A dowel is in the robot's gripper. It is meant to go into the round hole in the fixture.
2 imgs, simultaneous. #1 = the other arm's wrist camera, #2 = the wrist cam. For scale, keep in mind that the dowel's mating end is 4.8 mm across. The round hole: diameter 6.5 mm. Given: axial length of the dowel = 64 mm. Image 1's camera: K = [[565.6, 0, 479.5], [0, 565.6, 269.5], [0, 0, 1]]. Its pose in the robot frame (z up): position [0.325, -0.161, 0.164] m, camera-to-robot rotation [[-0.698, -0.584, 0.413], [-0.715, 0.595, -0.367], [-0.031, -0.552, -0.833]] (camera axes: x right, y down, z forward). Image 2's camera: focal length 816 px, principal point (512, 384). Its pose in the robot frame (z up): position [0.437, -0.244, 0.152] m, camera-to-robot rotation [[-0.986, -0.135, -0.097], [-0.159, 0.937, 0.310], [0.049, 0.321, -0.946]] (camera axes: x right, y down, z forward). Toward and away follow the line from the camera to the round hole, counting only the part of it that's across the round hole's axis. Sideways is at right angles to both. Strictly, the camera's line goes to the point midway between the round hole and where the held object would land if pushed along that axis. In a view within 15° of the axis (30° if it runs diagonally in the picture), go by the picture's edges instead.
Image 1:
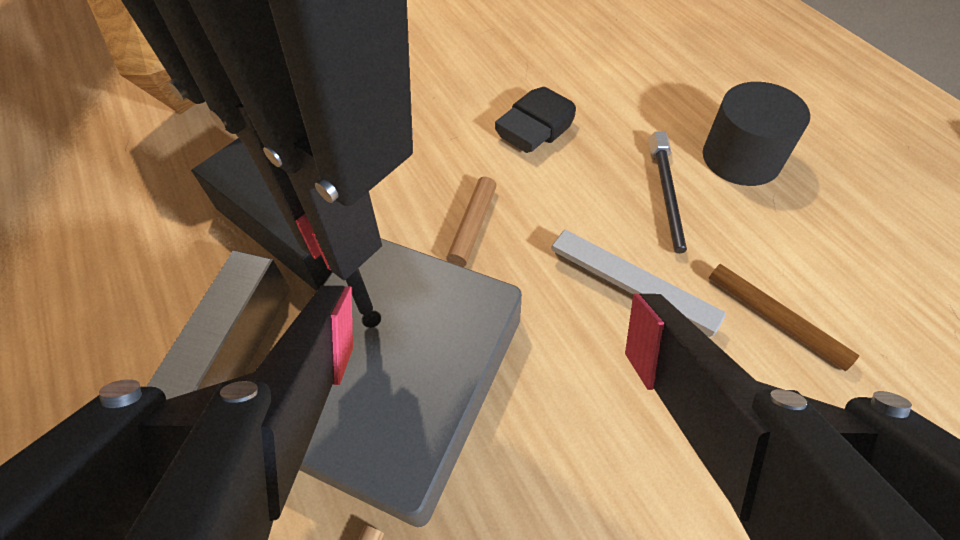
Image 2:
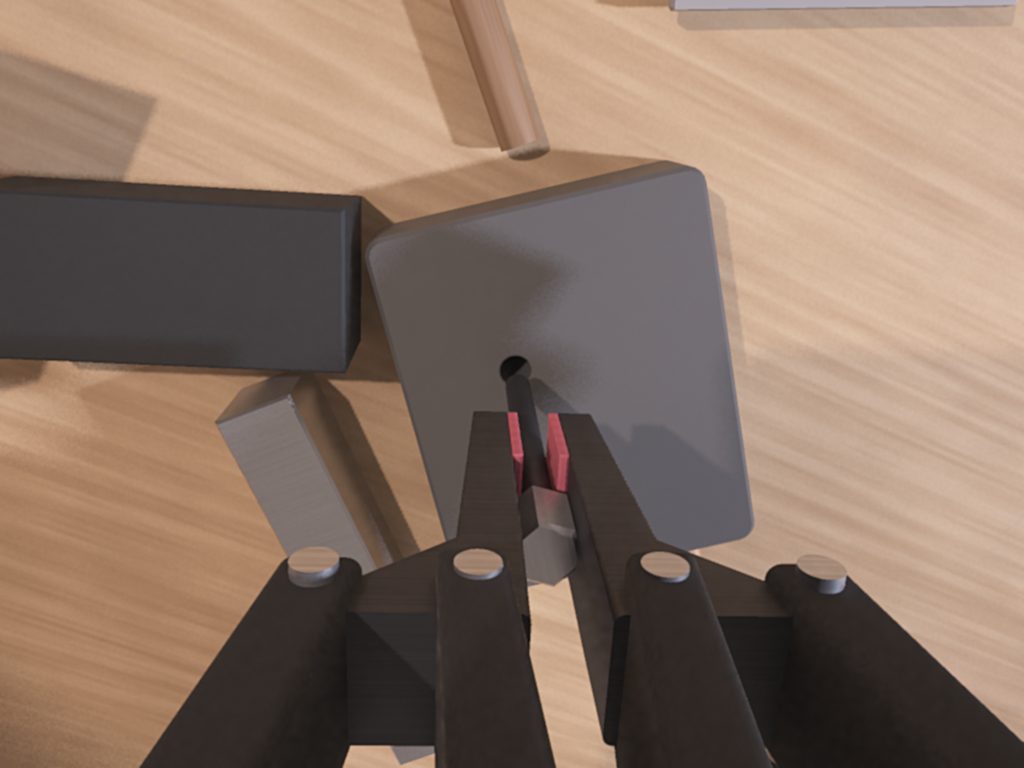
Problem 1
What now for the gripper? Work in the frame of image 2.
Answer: It's lined up and straight, so slide it straight in.
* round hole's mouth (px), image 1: (371, 319)
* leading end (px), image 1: (365, 308)
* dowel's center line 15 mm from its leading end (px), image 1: (356, 284)
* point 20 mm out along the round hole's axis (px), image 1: (359, 288)
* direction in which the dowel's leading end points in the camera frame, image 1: [0.03, 0.55, 0.83]
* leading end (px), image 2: (517, 385)
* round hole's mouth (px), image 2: (515, 370)
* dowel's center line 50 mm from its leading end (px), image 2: (537, 503)
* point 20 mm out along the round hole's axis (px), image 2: (521, 404)
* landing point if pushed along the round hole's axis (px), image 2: (515, 373)
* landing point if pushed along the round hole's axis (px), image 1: (370, 320)
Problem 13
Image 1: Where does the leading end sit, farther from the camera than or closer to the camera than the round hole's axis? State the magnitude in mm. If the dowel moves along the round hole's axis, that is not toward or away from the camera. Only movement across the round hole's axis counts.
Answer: closer, 0.2 mm
